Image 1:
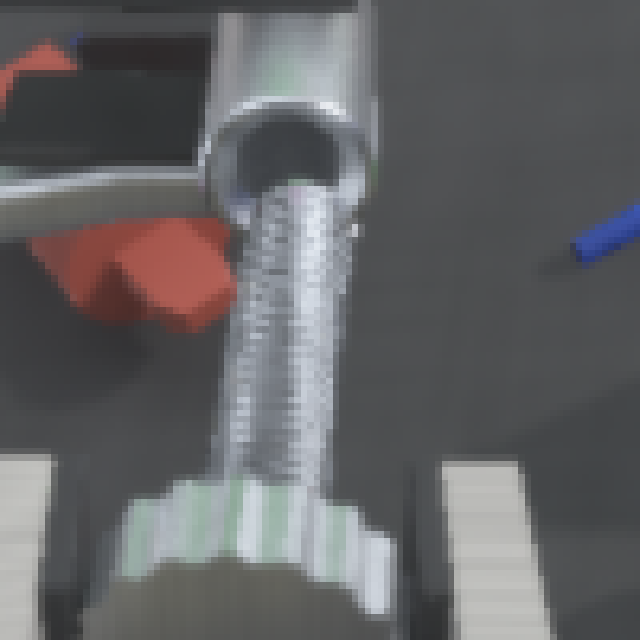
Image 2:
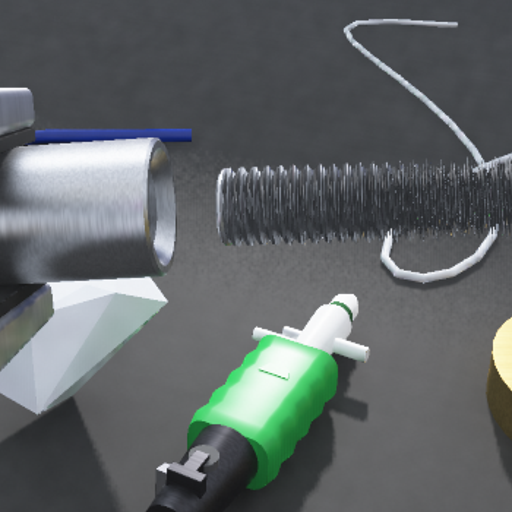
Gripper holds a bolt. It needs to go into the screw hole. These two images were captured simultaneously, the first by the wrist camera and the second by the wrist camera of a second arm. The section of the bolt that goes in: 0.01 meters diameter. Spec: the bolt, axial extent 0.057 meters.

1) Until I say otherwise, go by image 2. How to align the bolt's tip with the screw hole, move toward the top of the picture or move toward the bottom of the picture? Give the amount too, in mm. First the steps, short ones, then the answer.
Tip at (223, 207), screw hole at (162, 206)
Gap along the axis ≈ 7.3 mm
Pushed straight in, it lands at (165, 210)
Its miss has a component of 4.4 px toward the bottom of the picture
Scale that way ≈ 8.09 px/mm
Offset = 4.4 / 8.09 = 0.5 mm
Answer: 0.5 mm up

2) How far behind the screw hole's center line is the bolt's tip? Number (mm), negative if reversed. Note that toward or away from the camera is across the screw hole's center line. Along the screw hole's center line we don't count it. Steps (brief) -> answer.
Image 2: tip at (223, 207), screw hole at (162, 206)
Image 1: tip at (301, 225), screw hole at (288, 176)
Let g be the gap along the axis, d the offset away from image 2's camera, and s the offset downward in image 2
s ≈ 0.5 mm
In image 2 it looks 7.5 mm out along the axis: 0.98 g + 0.22 d = 7.5
In image 1 it looks 1.4 mm across the axis (right is positive): 0.99 d - 0.12 s = 1.4
Solving: g = 7.3 mm, d = 1.5 mm
Answer: 1.5

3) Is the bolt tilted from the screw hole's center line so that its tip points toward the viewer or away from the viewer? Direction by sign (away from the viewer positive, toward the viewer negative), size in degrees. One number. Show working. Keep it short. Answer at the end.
If it were straight, the bolt would be seen about 80° from end-on
It's seen about 77° from end-on
Its rear end leans 80 - 77 = 3° toward the viewer, so its tip points away from the viewer
Answer: 3

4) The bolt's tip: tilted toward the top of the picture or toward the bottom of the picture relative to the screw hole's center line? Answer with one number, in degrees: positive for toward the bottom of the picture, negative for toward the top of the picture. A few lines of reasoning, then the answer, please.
Tip at (223, 207)
30 mm back along its center line: (469, 198)
If it were straight, that would be at (468, 192)
The difference has a component of 6.0 px toward the bottom of the picture
At about 8.35 px/mm, that's 6.0 / 8.35 = 0.7 mm
Its rear end leans asin(0.7 / 30) = 1° that way, so its tip points toward the top of the picture
Answer: -1
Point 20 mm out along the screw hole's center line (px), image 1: (282, 296)
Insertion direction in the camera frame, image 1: [0.07, -0.56, 0.83]
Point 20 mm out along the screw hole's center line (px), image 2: (324, 196)
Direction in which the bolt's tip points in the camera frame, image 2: [-0.99, 0.05, 0.16]
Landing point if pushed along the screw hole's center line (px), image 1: (303, 183)
